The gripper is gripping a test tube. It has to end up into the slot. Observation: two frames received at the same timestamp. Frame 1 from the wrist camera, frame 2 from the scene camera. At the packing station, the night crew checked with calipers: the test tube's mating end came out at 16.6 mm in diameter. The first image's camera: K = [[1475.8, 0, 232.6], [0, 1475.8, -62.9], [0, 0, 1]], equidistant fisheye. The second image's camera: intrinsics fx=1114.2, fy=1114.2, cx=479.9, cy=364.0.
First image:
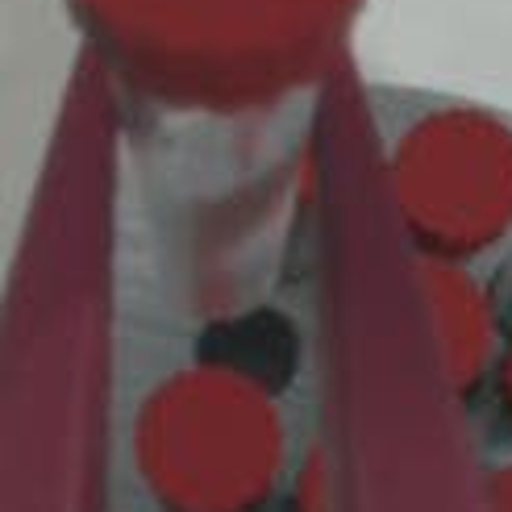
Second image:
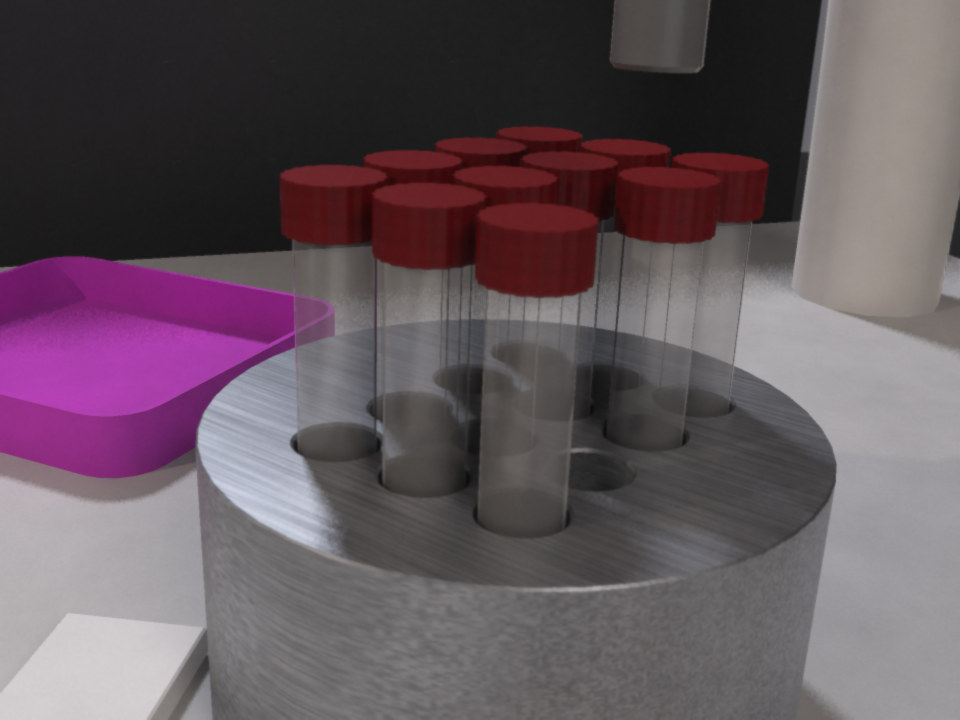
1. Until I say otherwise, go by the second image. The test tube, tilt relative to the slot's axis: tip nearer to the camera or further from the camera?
nearer

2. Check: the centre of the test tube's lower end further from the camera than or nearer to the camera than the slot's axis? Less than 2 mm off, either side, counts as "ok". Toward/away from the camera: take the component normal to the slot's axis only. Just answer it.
ok

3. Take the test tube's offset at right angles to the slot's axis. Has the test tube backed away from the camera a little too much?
Yes

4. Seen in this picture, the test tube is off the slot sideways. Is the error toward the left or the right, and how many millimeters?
Toward the right, 7 mm

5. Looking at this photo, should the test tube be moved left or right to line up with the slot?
It should be moved left.
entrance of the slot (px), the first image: (248, 352)
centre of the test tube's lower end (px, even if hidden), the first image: (214, 258)
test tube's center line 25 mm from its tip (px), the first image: (214, 209)
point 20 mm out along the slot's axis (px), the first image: (251, 330)
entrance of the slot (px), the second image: (588, 468)
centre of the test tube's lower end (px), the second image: (655, 69)
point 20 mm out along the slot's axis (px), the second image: (595, 378)
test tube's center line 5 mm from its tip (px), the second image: (658, 40)
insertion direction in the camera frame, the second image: [-0.03, 0.93, 0.36]
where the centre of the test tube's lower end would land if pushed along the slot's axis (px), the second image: (620, 468)
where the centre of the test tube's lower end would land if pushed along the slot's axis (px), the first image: (214, 368)

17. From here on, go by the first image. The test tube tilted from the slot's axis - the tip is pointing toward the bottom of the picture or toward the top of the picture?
up
